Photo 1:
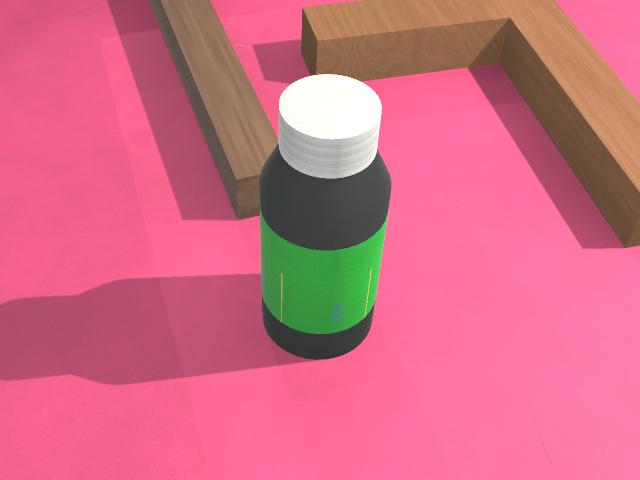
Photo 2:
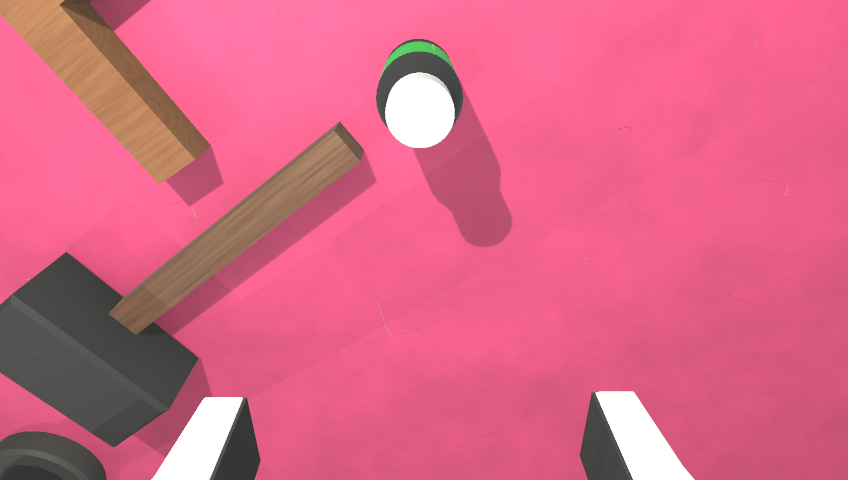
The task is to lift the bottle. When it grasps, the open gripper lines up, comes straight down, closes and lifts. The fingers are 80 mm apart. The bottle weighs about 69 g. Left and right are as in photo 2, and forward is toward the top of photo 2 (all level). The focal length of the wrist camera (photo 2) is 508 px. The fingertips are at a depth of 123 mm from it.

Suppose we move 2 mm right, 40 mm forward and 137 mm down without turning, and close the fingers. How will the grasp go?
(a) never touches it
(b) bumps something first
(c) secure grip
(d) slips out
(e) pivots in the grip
c

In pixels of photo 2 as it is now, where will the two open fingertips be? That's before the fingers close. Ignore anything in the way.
(333, 123) and (512, 122)

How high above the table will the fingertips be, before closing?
72 mm
